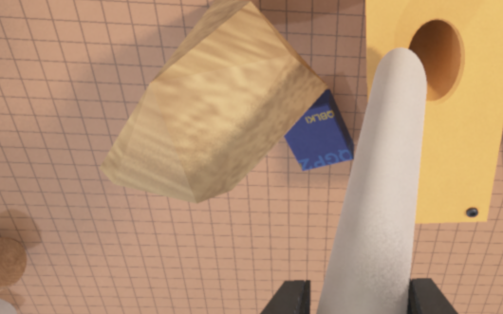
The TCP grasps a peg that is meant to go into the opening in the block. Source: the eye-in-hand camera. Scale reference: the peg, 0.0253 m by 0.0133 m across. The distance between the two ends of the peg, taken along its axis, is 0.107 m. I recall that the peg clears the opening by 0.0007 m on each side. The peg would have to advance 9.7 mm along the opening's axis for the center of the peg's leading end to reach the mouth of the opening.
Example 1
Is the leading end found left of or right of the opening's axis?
Left
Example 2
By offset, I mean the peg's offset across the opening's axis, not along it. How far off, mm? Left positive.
9.7 mm
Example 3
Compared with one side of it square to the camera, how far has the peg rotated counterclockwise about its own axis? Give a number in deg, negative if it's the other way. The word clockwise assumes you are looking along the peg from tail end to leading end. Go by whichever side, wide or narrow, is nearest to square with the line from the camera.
+5
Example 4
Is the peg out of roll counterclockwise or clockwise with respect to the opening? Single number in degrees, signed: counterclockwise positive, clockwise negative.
-2
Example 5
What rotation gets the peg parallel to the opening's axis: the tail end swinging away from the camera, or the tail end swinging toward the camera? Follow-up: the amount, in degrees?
Away, 2°
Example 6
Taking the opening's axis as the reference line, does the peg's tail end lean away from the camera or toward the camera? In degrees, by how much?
Toward, 2°
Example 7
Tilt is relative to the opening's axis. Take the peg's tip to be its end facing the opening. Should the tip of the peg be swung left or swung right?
It should be swung left.
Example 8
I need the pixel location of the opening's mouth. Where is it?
[433, 64]
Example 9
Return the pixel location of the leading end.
[399, 89]
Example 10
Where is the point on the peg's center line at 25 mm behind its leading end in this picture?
[387, 165]
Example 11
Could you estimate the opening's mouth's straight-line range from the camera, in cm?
13.0 cm
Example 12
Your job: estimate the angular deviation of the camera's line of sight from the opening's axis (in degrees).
36°
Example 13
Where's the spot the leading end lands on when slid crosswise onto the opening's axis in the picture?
[438, 87]
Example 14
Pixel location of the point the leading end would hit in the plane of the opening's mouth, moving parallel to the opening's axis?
[397, 67]
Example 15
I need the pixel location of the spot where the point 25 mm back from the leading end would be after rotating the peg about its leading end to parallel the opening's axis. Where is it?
[408, 166]
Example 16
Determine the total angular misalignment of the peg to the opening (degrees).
10°
